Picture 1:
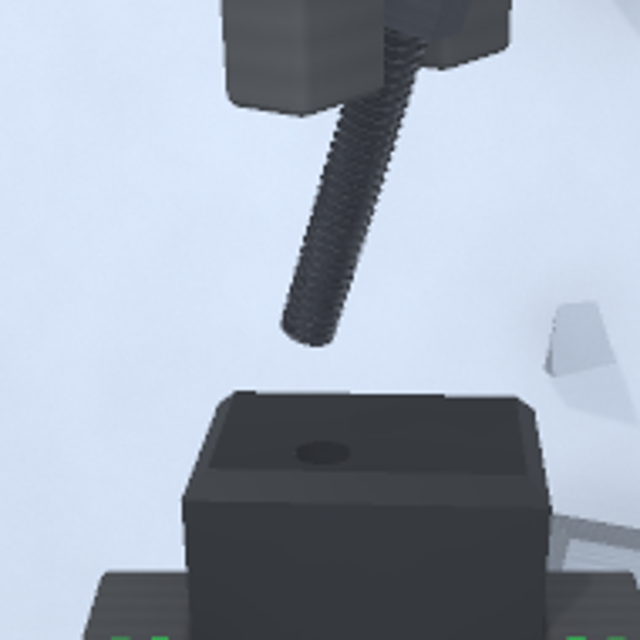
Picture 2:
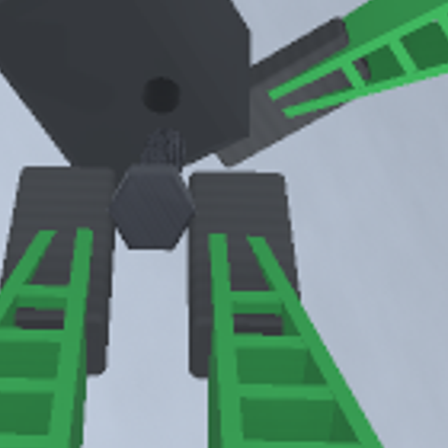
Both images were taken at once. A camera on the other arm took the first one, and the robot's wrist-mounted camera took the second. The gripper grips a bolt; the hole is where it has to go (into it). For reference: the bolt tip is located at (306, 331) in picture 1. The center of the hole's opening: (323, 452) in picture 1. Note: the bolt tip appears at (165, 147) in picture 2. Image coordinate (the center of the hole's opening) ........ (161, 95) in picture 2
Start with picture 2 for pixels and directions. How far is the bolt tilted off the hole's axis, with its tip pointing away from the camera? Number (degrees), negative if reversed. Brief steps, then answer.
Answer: If it were straight, the bolt would be seen about 33° from end-on
It's seen about 12° from end-on
Its tail end leans 33 - 12 = 21° toward the camera, so its tip points away from the camera
Final answer: 21
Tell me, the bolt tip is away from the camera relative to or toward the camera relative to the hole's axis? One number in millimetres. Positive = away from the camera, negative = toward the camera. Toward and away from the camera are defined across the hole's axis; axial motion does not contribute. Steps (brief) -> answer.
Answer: Picture 2: tip at (165, 147), hole at (161, 95)
Picture 1: tip at (306, 331), hole at (323, 452)
Let g be the gap along the axis, d the offset away from picture 2's camera, and s the offset to the right in picture 2
s ≈ 1.3 mm
In picture 2 it looks 6.2 mm out along the axis: 0.51 g + 0.86 d - 0.01 s = 6.2
In picture 1 it looks 10.4 mm out along the axis: 0.92 g + 0.26 d - 0.29 s = 10.4
Solving: g = 11.6 mm, d = 0.3 mm
Final answer: 0.3
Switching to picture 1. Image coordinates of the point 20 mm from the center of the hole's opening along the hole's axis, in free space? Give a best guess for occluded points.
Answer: (319, 230)
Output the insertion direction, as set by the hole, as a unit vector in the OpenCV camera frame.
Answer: [0.00, 0.85, 0.52]
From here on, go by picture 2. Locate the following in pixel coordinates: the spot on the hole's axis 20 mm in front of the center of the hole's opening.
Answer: (149, 181)
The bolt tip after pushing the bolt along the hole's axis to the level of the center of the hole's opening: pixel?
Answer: (171, 99)
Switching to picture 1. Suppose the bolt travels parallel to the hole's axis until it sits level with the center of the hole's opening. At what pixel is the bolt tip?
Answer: (309, 455)
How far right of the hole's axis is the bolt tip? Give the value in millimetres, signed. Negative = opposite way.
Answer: -1.2
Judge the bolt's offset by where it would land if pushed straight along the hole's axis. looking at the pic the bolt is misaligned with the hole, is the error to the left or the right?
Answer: to the left
